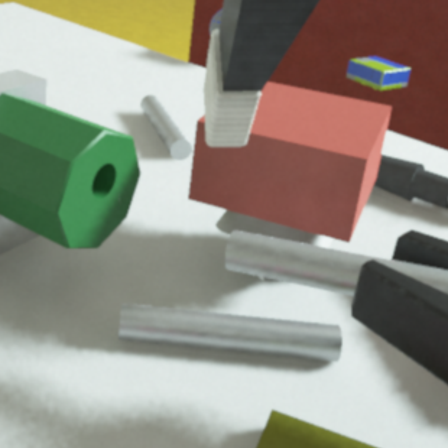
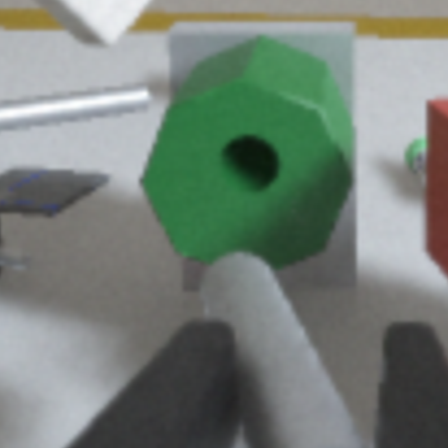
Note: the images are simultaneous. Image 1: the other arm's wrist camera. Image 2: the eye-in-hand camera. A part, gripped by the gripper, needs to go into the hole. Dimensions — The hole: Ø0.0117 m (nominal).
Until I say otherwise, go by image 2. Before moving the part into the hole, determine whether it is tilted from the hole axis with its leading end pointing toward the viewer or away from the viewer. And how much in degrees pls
Away, 9 degrees

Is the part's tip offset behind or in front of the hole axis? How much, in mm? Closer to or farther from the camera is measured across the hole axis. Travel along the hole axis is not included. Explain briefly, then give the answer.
Image 2: leading end at (237, 288), hole at (249, 164)
Image 1: leading end at (231, 249), hole at (104, 181)
Let g be the gap along the axis, d the offset away from image 2's camera, and s the offset to the right in image 2
s ≈ 3.6 mm
In image 2 it looks 18.6 mm out along the axis: 0.3 g + 0.95 d - 0.03 s = 18.6
In image 1 it looks 40.5 mm out along the axis: 0.83 g + 0.15 d + 0.55 s = 40.5
Solving: g = 45.4 mm, d = 5.3 mm
=> Behind, 5.3 mm

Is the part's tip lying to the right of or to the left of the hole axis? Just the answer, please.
Right

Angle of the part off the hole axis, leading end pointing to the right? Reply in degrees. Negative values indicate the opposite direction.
-11
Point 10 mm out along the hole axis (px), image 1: (129, 191)
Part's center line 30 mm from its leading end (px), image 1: (340, 271)
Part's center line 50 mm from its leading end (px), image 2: (295, 426)
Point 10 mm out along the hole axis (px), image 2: (244, 180)
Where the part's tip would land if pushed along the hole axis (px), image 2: (260, 194)
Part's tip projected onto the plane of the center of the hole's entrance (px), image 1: (107, 196)

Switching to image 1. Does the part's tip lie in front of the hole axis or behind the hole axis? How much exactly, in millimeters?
Behind, 4.8 mm

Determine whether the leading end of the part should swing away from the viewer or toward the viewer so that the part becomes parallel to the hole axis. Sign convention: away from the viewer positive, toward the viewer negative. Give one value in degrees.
8
